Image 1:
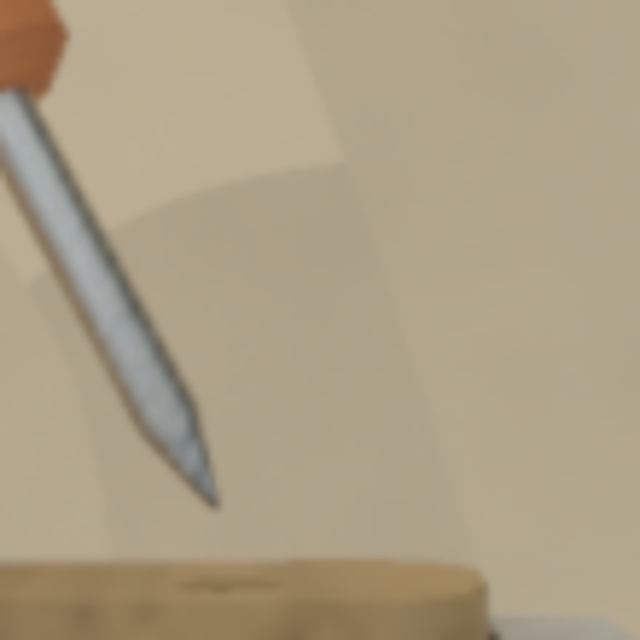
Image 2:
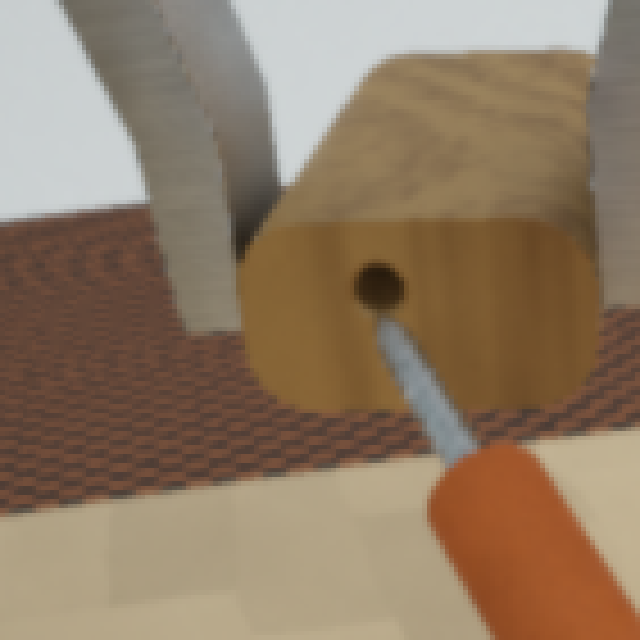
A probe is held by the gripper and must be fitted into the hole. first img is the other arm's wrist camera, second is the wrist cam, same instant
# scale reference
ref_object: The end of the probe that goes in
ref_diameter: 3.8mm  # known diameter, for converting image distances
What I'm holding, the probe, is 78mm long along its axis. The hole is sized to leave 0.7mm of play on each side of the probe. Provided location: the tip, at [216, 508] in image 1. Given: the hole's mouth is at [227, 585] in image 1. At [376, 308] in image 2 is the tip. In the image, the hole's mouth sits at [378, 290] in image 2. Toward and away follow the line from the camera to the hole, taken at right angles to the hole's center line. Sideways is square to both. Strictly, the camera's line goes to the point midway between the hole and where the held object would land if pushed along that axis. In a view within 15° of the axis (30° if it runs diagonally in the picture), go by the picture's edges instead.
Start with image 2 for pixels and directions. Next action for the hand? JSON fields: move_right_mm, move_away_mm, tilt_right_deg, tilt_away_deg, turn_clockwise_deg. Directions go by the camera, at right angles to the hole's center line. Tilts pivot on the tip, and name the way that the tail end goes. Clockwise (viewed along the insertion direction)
{"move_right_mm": -0.5, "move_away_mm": 0.2, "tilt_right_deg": -31, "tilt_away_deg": 0, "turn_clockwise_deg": 0}
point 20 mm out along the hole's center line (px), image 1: [223, 224]
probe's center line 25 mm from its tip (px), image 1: [11, 126]
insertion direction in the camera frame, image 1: [0.01, 0.99, 0.13]
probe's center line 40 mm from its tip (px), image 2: [541, 588]
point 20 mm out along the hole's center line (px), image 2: [338, 382]
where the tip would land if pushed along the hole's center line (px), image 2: [383, 290]
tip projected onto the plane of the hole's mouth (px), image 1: [217, 585]
